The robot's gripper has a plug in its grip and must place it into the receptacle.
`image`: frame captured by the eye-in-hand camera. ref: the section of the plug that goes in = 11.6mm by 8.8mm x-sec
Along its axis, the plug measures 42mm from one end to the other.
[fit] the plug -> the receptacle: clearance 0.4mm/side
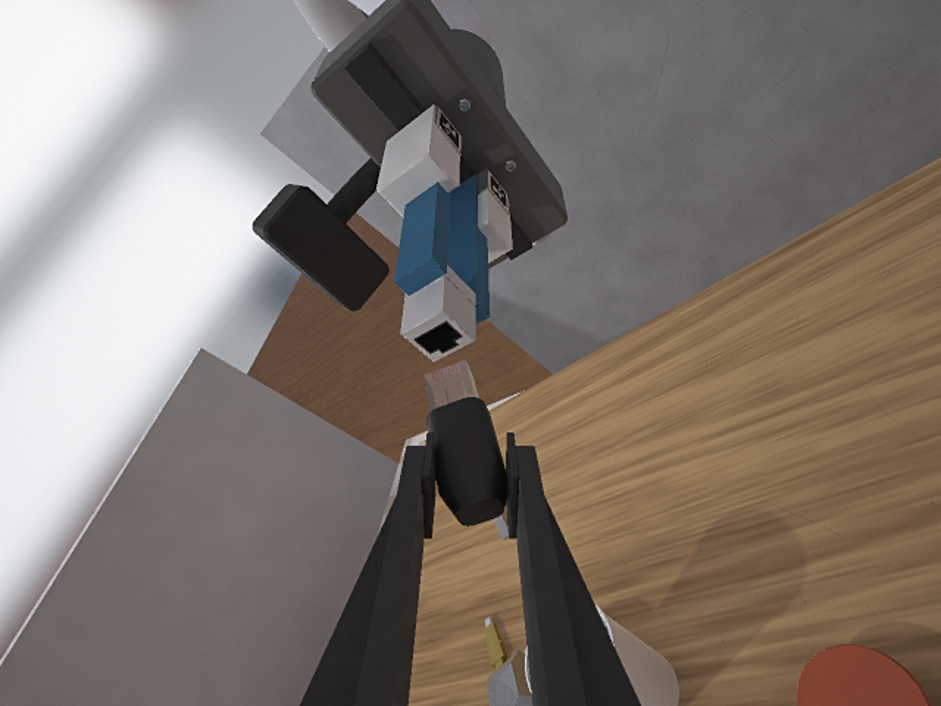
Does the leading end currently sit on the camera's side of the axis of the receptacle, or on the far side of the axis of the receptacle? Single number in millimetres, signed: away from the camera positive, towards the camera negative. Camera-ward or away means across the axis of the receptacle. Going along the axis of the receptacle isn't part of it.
-14
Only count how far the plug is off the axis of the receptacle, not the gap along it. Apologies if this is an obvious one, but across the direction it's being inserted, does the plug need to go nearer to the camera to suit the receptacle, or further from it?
further
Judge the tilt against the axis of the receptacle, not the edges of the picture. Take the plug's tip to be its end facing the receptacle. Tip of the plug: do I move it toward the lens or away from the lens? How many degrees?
Toward the lens, 5°
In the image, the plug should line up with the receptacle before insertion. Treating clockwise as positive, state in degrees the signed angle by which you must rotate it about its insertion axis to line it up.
-20°
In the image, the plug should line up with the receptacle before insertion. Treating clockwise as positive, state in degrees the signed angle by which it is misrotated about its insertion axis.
+20°
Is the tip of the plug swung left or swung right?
It's swung left.
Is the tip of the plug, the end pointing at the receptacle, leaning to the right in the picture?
No
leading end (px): [448, 374]
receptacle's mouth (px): [438, 337]
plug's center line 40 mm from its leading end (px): [478, 503]
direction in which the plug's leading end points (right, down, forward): [-0.19, -0.66, 0.72]
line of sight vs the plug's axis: 45°
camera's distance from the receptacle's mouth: 17.8 cm
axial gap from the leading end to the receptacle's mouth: 27 mm
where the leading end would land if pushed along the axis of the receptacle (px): [451, 306]
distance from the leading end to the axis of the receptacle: 14 mm
